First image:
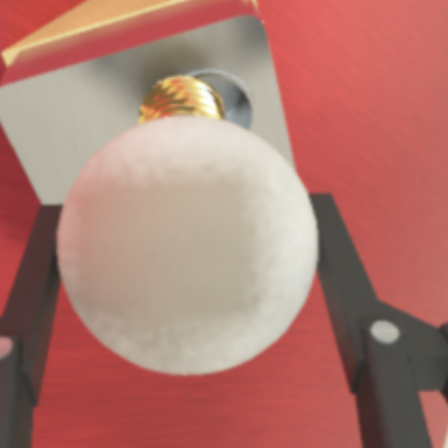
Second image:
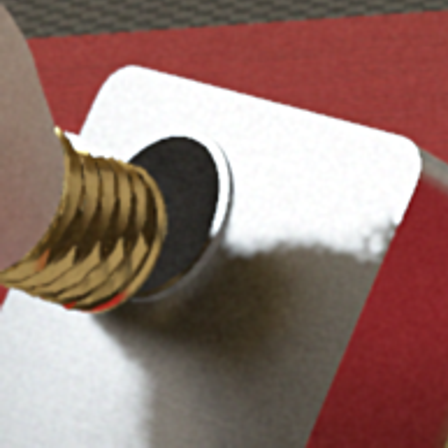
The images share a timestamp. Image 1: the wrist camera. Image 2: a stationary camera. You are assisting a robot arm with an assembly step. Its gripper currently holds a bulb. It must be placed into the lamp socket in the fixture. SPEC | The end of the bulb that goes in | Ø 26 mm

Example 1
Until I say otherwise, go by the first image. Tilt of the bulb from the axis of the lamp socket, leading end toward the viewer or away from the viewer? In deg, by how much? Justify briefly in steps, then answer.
If it were straight, the bulb would be seen about 26° from end-on
It's seen about 29° from end-on
Its back end leans 29 - 26 = 3° away from the viewer, so its leading end points toward the viewer
Final answer: Toward, 3°
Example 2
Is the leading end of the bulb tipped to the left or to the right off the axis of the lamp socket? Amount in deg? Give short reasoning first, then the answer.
Leading end at [181, 113]
50 mm back along its center line: [186, 218]
If it were straight, that would be at [189, 207]
The difference has a component of 4.8 px to the left
At about 4.26 px/mm, that's 4.8 / 4.26 = 1.1 mm
Its back end leans asin(1.1 / 50) = 1° that way, so its leading end points to the right
Final answer: Right, 1°
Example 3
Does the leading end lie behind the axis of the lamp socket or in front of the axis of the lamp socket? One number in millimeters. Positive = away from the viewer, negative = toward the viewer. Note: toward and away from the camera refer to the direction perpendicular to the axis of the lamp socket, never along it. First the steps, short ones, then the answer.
The first image: leading end at [181, 113], lamp socket at [208, 118]
The second image: leading end at [108, 240], lamp socket at [156, 211]
Let g be the gap along the axis, d the offset away from the first image's camera, and s the offset to the right in the first image
s ≈ -7.7 mm
In the first image it looks -2.7 mm out along the axis: 0.44 g + 0.9 d + 0.04 s = -2.7
In the second image it looks 4.7 mm out along the axis: 0.74 g - 0.67 d - 0.04 s = 4.7
Solving: g = 2.4 mm, d = -3.9 mm
Final answer: -3.9
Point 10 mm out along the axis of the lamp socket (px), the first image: [210, 133]
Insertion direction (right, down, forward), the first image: [-0.04, -0.59, 0.81]
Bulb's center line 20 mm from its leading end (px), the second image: [25, 204]
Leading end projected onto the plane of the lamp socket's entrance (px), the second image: [119, 245]
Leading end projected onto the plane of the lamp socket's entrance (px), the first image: [181, 110]
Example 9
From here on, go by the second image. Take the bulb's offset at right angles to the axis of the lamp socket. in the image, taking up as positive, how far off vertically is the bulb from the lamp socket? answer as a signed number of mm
-7.4 mm
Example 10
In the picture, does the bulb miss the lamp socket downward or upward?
It misses downward in the picture.
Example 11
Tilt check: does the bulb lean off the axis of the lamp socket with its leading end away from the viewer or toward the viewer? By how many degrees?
Away, 4°
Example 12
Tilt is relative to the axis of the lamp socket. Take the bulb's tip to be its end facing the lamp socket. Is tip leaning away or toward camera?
away
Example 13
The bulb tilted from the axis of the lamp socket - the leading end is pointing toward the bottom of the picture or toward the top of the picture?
Up
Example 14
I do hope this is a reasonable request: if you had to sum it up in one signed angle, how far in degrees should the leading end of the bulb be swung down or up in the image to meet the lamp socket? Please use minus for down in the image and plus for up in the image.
-2°
